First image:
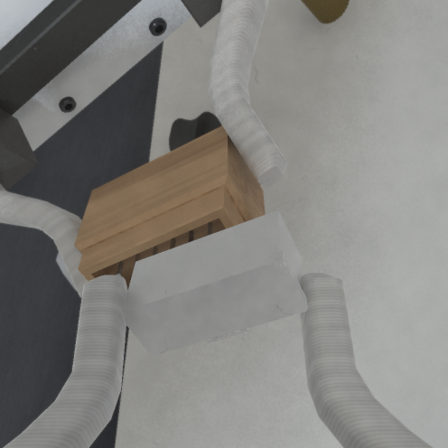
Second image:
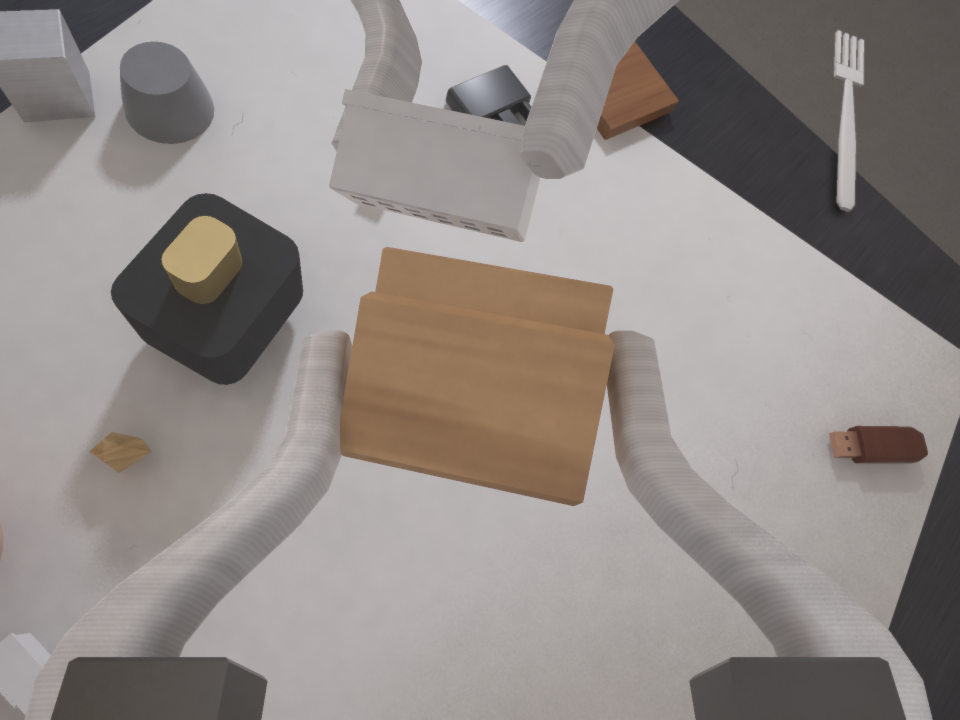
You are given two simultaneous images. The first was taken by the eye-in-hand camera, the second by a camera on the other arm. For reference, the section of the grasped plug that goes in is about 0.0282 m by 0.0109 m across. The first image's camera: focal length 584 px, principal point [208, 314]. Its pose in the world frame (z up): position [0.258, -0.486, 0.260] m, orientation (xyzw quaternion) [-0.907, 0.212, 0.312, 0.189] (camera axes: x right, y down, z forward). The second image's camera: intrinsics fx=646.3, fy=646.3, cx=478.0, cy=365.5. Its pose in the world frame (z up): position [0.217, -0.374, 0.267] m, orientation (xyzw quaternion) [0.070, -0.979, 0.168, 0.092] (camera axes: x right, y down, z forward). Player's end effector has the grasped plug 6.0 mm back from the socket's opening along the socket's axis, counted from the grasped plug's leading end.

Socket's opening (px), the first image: [167, 268]
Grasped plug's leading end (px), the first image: [217, 258]
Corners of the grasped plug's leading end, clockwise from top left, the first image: [135, 260], [278, 208], [301, 256], [165, 300]
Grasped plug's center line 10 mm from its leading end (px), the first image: [213, 295]
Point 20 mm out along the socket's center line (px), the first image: [159, 339]
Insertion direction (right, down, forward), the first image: [0.02, -0.68, 0.74]
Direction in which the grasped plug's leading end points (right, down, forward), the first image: [0.08, -0.69, 0.71]
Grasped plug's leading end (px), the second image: [429, 216]
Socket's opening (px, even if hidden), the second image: [501, 270]
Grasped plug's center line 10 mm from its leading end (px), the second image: [445, 150]
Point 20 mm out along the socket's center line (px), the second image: [526, 137]
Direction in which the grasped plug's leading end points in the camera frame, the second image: [-0.24, 0.97, 0.08]
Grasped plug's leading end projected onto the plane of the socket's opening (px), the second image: [422, 256]
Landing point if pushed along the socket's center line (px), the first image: [217, 239]
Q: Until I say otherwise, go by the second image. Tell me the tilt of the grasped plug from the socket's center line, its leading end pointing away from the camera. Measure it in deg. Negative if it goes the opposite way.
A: +1
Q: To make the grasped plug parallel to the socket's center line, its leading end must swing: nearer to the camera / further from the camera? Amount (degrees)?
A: Nearer, 1°
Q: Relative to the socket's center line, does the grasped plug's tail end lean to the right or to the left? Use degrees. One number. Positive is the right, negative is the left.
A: +4
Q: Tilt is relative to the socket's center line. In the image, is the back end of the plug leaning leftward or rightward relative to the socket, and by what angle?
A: Rightward, 4°
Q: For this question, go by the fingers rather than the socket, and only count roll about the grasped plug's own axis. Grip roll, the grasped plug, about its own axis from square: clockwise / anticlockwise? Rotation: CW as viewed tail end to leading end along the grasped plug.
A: Anticlockwise
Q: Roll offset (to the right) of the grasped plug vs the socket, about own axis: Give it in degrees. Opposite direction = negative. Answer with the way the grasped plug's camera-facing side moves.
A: -1
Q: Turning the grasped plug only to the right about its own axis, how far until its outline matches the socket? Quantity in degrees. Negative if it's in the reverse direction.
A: +1
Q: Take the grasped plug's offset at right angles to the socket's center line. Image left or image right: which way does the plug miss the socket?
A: Image left
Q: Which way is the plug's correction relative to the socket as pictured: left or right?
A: Right
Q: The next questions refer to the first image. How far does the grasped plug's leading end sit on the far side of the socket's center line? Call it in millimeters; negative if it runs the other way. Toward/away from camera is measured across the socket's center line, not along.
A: -8
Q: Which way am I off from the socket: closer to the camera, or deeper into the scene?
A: Closer to the camera.
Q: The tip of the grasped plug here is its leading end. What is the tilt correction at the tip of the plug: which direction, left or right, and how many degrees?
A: Left, 3°
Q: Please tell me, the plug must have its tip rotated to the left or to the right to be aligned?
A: To the left.
